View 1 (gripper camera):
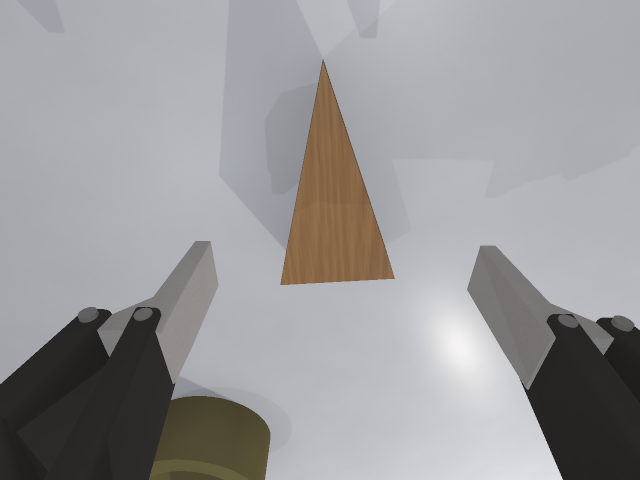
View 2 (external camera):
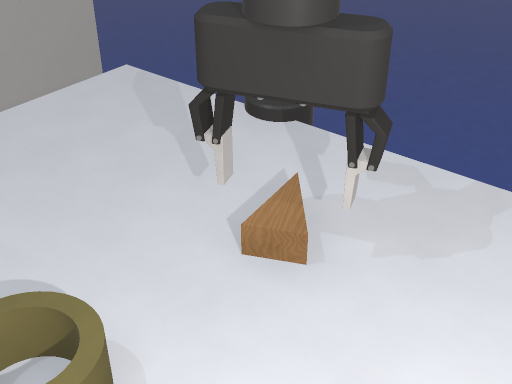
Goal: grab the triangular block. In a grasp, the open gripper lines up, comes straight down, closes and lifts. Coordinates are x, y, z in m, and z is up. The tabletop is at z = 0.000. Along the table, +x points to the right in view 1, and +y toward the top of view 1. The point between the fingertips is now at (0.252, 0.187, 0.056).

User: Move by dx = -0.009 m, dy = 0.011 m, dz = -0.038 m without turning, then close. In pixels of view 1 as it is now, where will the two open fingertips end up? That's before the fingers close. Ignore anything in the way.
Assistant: (214, 201) and (428, 204)

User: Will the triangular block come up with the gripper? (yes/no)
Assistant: yes
